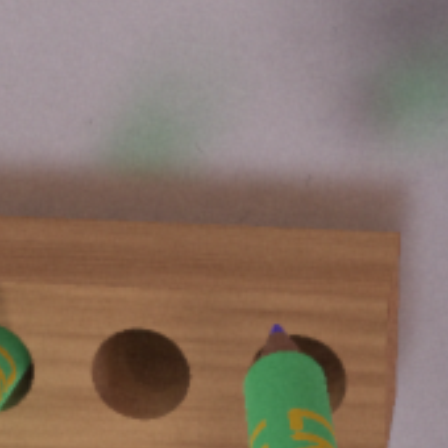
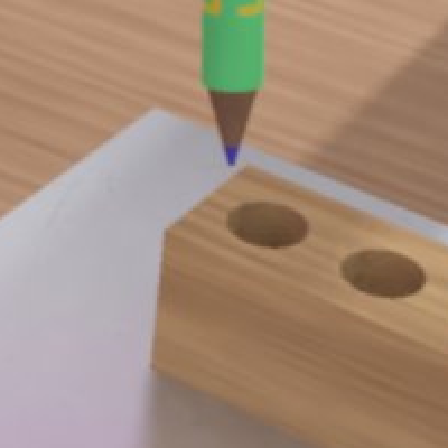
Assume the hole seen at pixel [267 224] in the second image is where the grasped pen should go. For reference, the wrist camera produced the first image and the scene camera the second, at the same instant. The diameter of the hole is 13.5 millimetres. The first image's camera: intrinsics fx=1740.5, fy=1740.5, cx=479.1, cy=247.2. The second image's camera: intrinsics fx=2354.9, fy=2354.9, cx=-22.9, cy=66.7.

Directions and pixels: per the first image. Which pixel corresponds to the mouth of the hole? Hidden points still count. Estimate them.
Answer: x=297, y=381

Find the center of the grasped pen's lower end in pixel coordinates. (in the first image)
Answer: x=276, y=327

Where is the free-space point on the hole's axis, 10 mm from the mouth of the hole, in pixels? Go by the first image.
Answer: x=288, y=411

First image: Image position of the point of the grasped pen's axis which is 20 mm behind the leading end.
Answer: x=289, y=419

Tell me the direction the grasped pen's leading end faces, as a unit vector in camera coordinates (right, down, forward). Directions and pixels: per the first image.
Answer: [-0.17, -0.48, 0.86]

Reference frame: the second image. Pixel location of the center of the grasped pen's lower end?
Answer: x=231, y=164

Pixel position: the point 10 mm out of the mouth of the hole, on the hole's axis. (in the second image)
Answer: x=274, y=172

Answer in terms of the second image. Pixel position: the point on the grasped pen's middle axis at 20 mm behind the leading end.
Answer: x=233, y=39

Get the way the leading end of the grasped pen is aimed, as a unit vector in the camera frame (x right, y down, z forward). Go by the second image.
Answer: [0.02, 0.96, 0.27]

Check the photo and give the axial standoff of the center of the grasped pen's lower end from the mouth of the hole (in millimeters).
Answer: 19.2 mm

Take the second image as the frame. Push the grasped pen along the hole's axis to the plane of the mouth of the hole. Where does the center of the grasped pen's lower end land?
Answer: x=219, y=267

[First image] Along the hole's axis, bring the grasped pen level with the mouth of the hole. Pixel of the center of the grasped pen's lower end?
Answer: x=295, y=273

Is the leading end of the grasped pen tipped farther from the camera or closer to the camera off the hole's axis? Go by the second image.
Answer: Closer

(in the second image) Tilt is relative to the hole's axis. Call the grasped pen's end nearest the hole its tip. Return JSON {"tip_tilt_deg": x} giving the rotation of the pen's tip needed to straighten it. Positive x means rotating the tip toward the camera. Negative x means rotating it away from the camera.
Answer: {"tip_tilt_deg": -14}

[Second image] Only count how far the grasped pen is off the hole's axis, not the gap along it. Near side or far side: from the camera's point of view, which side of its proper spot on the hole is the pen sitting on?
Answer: Near side

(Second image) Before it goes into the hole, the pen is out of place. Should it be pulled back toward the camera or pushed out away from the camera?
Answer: Pushed out

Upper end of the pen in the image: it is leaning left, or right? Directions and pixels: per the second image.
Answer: left

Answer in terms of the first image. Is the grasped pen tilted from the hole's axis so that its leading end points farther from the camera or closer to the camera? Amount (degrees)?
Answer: Closer, 6°

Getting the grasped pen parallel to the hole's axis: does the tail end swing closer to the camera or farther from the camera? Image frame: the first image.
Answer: Closer
